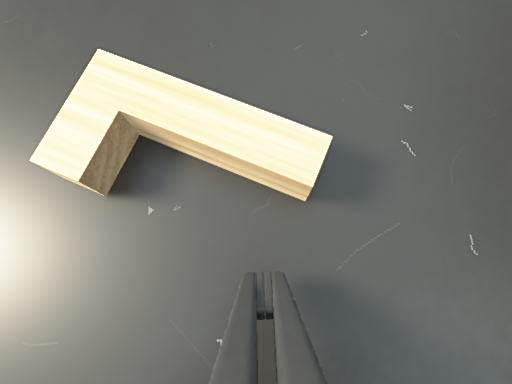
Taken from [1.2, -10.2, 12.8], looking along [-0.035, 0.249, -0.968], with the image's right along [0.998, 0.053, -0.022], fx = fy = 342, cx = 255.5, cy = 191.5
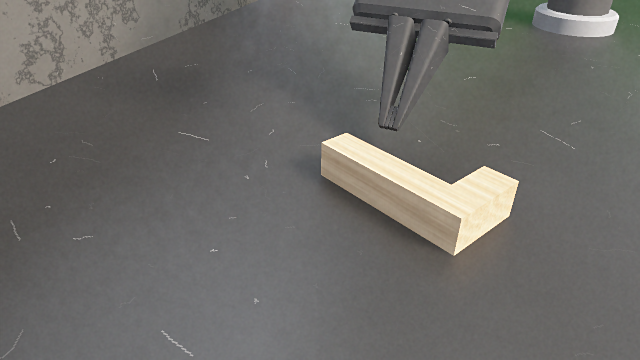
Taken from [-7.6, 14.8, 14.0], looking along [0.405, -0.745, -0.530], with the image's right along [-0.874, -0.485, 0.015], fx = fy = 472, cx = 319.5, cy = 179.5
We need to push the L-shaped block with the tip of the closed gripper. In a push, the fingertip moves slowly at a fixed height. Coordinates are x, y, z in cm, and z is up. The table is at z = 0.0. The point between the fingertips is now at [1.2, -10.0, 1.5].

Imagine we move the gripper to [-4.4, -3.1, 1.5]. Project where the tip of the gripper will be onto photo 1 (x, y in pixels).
[121, 77]

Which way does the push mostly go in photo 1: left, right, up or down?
up

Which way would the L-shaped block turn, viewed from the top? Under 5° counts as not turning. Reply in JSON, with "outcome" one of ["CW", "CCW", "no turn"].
{"outcome": "CW"}

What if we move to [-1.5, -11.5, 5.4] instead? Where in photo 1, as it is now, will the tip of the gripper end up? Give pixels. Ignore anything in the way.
[125, 342]
